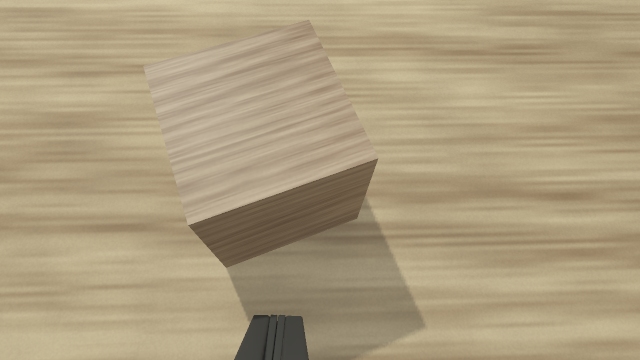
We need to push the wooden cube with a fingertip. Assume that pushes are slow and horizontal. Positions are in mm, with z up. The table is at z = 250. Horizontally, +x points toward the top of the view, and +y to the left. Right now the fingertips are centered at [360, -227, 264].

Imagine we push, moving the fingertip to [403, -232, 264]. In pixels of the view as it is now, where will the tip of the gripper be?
[299, 195]

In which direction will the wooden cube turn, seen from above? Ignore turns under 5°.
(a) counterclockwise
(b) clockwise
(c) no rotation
a
